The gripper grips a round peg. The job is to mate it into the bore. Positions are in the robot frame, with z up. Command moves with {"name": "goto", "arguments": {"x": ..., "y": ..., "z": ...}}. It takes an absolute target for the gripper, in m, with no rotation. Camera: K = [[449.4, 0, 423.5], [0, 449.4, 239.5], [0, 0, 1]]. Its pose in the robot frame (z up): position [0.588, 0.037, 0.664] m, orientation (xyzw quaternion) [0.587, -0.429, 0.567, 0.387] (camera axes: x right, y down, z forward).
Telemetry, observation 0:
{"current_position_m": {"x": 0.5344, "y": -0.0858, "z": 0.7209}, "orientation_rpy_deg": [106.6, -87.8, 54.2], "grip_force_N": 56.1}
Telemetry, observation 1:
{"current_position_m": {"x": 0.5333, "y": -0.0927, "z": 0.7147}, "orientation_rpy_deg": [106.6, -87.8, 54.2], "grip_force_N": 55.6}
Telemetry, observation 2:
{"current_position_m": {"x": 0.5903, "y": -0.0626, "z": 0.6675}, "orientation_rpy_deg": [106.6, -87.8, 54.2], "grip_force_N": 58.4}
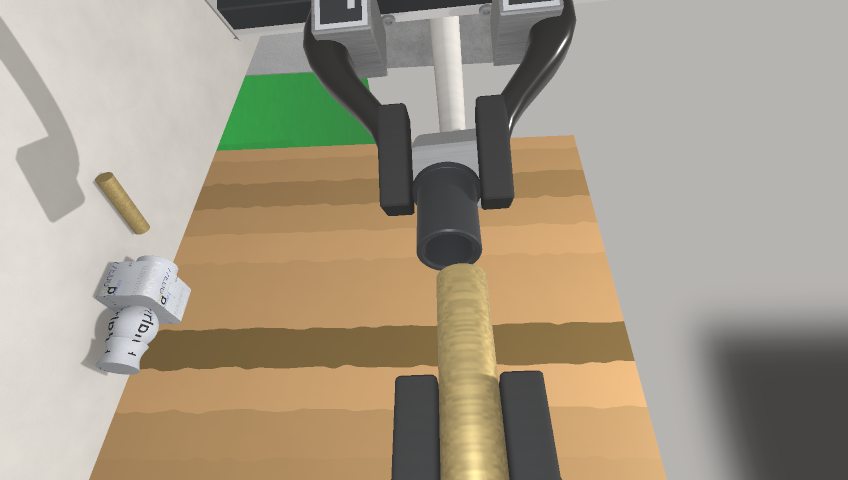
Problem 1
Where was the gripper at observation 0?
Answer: {"x": 0.5344, "y": -0.0858, "z": 0.7209}
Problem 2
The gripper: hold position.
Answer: {"name": "goto", "arguments": {"x": 0.5903, "y": -0.0626, "z": 0.6675}}
